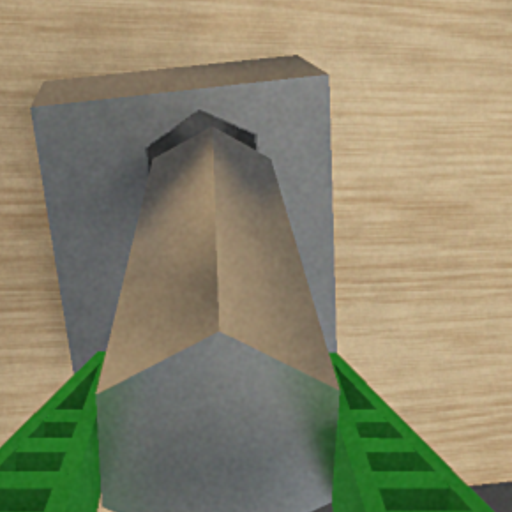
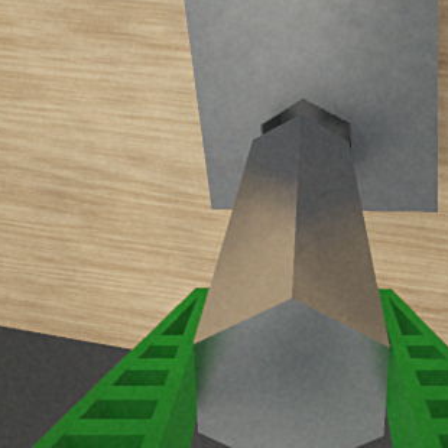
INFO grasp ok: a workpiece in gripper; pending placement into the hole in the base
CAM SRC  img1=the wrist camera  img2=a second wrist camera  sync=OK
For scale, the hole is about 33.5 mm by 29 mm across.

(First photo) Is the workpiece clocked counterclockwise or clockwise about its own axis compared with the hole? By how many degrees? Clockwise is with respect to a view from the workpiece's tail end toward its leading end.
5° clockwise
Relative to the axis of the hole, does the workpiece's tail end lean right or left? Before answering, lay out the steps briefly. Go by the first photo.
Leading end at (211, 190)
50 mm back along its center line: (214, 307)
If it were straight, that would be at (255, 303)
The difference has a component of 39.4 px left
At about 5.95 px/mm, that's 39.4 / 5.95 = 6.6 mm
Its tail end leans asin(6.6 / 50) = 8° that way, so its leading end points right
Answer: left
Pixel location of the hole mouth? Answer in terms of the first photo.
(204, 171)
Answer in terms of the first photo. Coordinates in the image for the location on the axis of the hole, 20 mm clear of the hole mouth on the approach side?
(215, 200)
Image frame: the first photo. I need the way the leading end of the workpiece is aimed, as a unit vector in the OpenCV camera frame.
[-0.04, -0.26, 0.96]
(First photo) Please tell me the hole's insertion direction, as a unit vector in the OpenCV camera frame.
[-0.18, -0.25, 0.95]
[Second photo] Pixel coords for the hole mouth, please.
(306, 148)
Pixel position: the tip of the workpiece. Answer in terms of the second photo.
(300, 166)
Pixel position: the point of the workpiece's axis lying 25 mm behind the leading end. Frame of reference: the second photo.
(298, 207)
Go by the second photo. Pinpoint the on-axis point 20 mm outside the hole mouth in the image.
(297, 175)
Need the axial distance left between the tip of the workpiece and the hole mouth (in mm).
13.7
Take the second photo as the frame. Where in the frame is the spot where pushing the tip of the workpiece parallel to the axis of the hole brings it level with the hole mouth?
(306, 148)
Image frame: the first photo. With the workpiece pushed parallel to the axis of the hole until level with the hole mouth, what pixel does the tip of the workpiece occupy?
(204, 171)
